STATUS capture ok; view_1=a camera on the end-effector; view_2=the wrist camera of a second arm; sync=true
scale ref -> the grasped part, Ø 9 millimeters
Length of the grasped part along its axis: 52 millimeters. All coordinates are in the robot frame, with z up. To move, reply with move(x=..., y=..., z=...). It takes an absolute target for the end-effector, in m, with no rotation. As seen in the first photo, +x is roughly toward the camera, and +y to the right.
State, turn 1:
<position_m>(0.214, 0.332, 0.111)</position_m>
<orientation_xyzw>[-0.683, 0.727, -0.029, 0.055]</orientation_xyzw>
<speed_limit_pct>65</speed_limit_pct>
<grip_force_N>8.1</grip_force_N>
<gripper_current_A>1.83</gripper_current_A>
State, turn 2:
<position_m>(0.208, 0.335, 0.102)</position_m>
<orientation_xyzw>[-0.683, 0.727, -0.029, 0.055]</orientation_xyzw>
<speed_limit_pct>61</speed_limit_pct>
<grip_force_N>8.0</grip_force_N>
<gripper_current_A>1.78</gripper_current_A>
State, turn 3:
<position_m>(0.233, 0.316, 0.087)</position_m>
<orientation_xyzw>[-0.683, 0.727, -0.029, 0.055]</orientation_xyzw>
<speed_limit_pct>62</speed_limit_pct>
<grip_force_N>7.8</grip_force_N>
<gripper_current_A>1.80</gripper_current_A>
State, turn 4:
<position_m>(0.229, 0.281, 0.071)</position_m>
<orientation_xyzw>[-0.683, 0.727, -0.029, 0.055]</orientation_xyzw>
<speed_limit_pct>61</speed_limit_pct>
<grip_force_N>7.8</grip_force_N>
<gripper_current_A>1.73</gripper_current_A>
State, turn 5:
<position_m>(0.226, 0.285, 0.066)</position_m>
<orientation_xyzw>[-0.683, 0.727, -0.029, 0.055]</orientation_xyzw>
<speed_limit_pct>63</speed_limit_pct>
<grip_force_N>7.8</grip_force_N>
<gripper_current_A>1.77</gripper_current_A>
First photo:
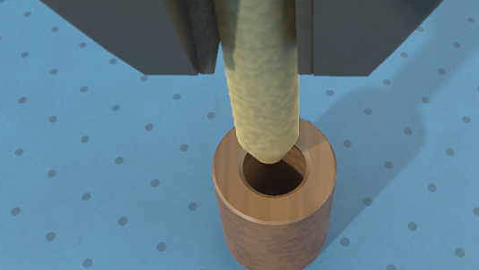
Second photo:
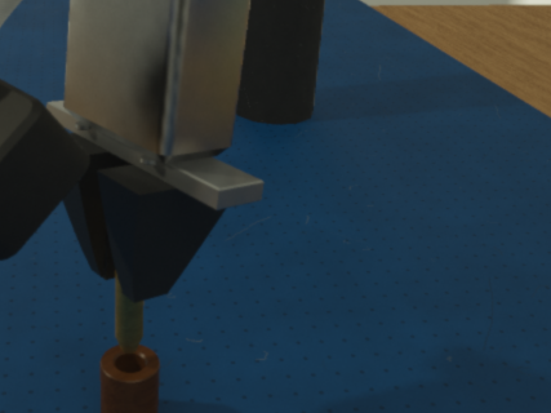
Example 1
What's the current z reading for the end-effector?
0.066
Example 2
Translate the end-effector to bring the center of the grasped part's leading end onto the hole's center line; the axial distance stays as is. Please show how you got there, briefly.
Now at (0.226, 0.285, 0.066)
Move by (0.000, 0.001, 0.000)
x: 0.226 + 0.000 = 0.226
y: 0.285 + 0.001 = 0.286
z: 0.066 + 0.000 = 0.066
Answer: move(x=0.226, y=0.286, z=0.066)
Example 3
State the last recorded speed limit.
63%
